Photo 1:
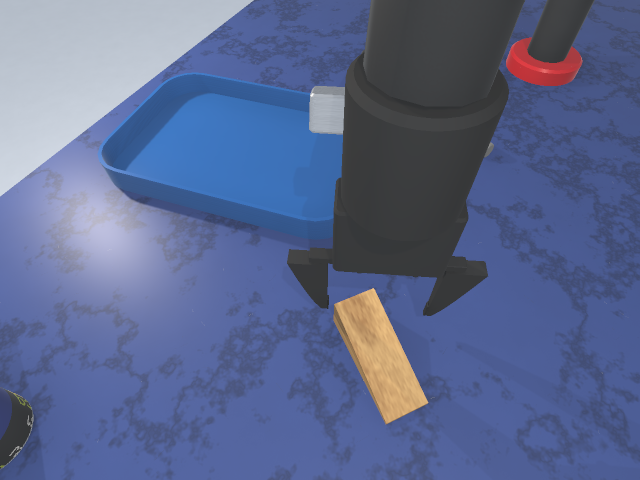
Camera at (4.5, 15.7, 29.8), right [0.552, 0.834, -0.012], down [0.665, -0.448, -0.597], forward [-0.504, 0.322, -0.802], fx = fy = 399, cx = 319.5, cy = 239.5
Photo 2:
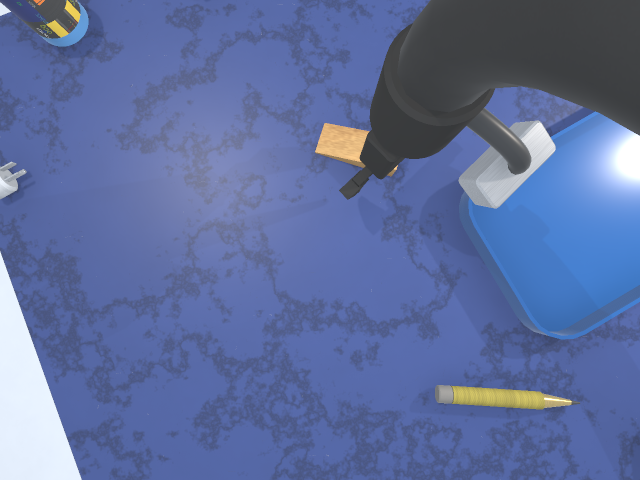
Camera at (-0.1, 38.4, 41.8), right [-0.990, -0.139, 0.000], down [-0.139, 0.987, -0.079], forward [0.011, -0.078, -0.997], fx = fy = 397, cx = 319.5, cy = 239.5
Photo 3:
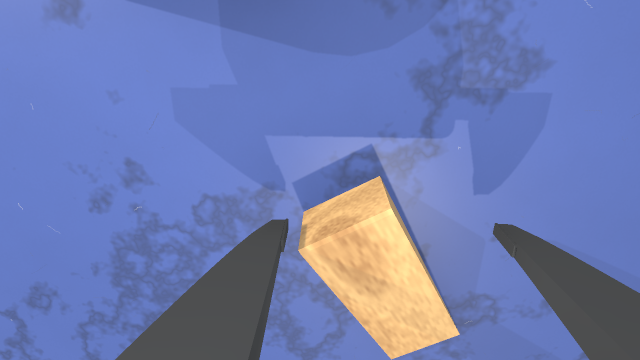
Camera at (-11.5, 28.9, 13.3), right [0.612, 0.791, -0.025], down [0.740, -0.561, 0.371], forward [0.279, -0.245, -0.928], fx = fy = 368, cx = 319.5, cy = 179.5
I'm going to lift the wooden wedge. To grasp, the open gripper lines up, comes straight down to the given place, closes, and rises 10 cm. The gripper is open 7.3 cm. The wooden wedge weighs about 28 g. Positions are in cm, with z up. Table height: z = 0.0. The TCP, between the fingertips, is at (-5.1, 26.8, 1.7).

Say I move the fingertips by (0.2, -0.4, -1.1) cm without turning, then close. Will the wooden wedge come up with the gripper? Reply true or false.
true

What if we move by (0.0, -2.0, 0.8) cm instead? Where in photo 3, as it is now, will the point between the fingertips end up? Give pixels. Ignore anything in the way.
(347, 267)

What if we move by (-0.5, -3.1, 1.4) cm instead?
(312, 284)
